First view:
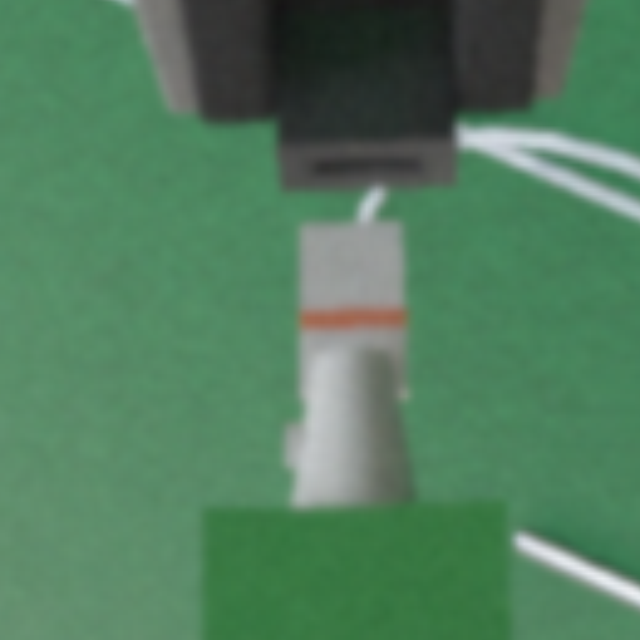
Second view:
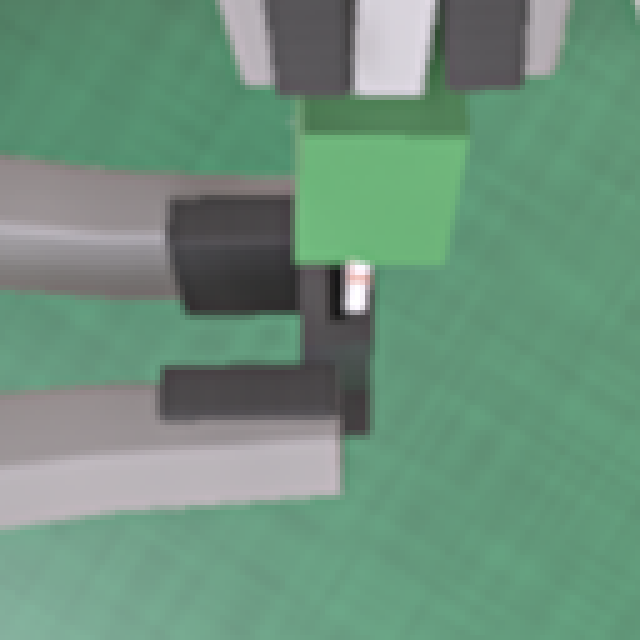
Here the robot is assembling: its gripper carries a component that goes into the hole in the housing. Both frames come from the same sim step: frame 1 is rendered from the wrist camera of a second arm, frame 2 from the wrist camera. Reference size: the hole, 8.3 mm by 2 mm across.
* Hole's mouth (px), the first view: (368, 167)
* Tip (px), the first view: (350, 226)
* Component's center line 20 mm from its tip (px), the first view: (355, 475)
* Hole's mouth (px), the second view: (336, 282)
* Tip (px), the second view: (354, 277)
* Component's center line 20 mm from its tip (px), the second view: (365, 182)
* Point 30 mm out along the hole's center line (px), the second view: (335, 137)
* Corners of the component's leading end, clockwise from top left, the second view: (346, 243), (361, 243), (362, 312), (347, 312)
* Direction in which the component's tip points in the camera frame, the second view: [0.01, 0.56, 0.83]
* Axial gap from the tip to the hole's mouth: 4.2 mm
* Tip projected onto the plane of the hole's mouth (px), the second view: (354, 295)
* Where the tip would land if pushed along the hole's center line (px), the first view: (349, 178)

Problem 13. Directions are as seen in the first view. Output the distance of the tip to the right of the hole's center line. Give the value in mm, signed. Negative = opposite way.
-1.5

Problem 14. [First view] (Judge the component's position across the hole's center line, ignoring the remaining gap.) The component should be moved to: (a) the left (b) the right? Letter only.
b

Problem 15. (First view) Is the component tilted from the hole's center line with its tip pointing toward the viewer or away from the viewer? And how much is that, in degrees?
2.7° toward

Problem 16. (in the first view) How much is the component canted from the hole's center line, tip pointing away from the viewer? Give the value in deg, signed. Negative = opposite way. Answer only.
-2.7

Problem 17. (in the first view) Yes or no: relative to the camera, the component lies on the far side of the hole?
Yes

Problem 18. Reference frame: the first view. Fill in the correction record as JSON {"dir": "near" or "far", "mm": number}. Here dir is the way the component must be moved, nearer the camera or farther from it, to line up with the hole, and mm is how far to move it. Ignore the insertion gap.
{"dir": "near", "mm": 1.9}

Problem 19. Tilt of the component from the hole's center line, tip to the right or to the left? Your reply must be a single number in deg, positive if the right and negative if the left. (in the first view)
0.1

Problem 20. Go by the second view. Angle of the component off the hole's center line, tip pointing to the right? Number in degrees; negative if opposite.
-2.7

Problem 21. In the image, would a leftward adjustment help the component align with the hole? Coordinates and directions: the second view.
Yes

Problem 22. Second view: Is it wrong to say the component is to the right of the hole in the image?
No
